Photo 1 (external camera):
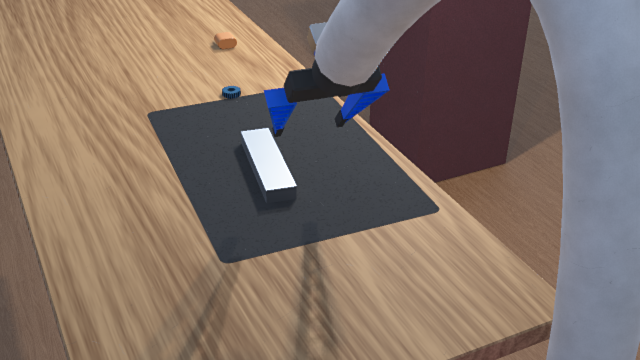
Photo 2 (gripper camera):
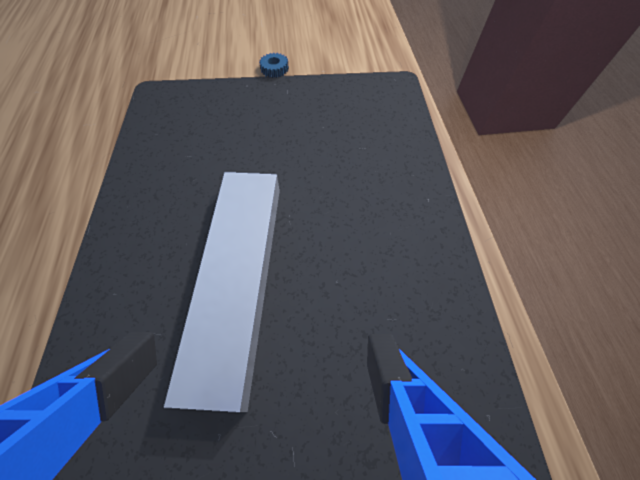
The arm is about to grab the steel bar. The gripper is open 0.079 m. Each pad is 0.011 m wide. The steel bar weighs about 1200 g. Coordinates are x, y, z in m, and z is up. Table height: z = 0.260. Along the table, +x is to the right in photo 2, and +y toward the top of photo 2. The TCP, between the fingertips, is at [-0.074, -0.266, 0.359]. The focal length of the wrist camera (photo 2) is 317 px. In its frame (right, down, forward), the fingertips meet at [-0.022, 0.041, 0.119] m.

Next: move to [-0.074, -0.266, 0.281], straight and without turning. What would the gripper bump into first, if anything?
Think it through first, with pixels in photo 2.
Path of the gripper's tip: [261, 349] to [283, 373]
Height above the table: 0.099 m to 0.021 m
After 0.074 m, a finger hits the steel bar at [200, 382].
Answer: The steel bar

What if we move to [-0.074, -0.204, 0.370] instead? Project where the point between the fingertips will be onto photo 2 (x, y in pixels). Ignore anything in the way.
[270, 198]

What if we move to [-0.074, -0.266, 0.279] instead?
[283, 373]
